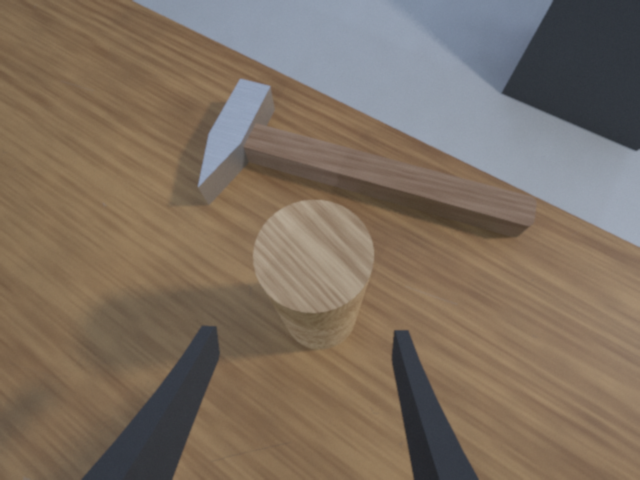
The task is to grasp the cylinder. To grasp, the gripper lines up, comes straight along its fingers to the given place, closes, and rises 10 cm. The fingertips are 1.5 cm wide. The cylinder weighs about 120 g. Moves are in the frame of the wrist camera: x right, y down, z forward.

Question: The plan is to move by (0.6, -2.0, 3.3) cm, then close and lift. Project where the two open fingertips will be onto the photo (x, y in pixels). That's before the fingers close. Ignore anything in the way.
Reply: (249, 278) and (390, 280)

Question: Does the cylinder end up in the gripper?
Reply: Yes
